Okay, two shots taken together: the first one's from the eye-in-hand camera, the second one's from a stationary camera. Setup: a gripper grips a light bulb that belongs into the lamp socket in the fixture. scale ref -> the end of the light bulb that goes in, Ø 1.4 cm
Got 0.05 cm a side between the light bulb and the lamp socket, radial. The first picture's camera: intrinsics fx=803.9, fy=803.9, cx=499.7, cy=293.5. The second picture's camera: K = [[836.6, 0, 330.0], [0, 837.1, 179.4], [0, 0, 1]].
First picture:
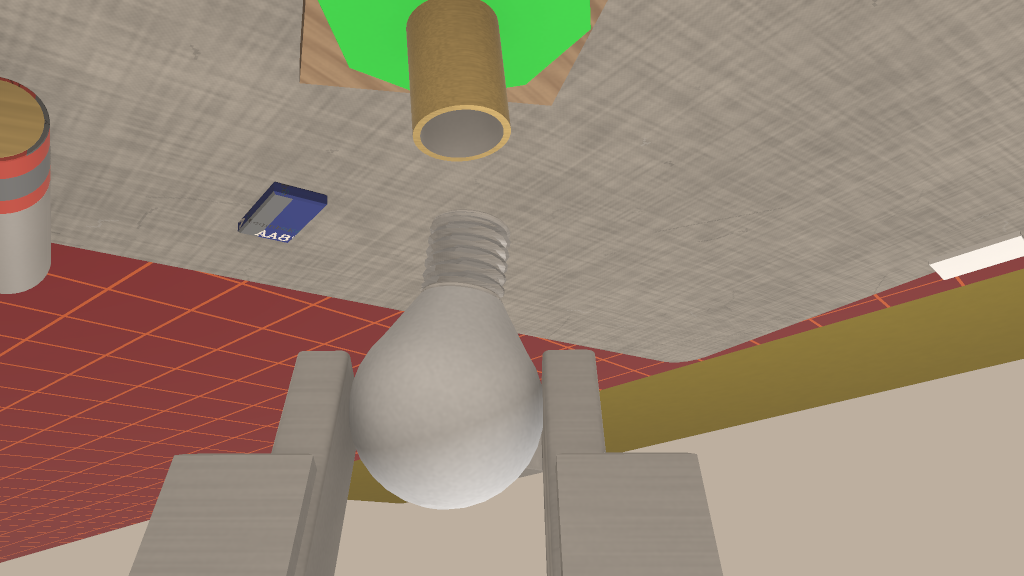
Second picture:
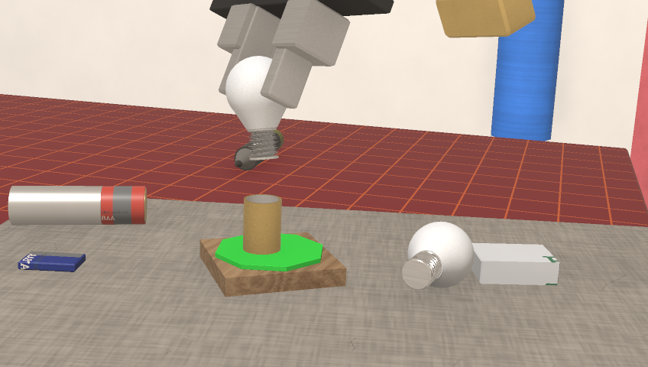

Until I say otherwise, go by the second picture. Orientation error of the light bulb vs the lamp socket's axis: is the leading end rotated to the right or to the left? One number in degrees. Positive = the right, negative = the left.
6

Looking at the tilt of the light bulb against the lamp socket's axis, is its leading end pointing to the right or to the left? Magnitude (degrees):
Right, 6°

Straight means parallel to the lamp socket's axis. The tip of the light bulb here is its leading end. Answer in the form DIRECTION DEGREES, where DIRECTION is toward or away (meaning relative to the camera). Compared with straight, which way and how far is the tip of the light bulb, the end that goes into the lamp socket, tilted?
toward 10

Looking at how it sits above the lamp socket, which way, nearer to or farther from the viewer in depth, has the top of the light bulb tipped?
Away from the viewer

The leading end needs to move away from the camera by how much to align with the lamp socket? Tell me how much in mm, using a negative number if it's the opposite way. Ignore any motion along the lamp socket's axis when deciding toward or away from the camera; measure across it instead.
0.0

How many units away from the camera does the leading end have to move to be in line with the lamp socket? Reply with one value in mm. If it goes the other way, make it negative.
0.0
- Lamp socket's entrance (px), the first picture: [462, 134]
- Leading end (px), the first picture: [471, 227]
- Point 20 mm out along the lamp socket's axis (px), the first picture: [470, 234]
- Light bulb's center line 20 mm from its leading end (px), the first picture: [456, 338]
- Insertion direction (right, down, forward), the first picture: [-0.09, -0.92, 0.38]
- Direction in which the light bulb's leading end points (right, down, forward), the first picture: [0.10, -0.92, 0.39]
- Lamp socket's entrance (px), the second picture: [262, 199]
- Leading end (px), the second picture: [264, 159]
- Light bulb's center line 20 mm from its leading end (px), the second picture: [260, 115]
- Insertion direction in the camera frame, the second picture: [-0.04, 0.97, 0.23]
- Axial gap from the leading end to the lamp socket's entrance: 18.9 mm
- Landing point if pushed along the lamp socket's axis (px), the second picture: [263, 199]
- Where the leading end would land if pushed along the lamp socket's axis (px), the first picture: [462, 134]
